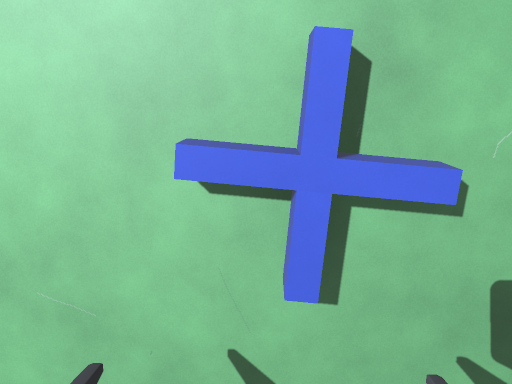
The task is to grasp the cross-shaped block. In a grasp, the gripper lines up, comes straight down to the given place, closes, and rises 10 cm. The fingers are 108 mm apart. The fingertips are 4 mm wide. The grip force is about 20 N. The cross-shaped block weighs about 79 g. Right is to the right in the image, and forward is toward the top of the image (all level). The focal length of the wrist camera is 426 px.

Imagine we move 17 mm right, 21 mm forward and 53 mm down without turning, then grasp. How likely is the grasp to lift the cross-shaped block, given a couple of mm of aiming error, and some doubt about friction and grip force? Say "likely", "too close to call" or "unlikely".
too close to call

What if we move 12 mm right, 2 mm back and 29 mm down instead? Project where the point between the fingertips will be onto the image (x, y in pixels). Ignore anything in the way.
(292, 331)

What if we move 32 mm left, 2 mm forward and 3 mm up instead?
(165, 371)

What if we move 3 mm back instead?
(263, 381)

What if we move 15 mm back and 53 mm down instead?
(264, 330)

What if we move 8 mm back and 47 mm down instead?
(264, 322)

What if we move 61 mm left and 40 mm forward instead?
(72, 257)
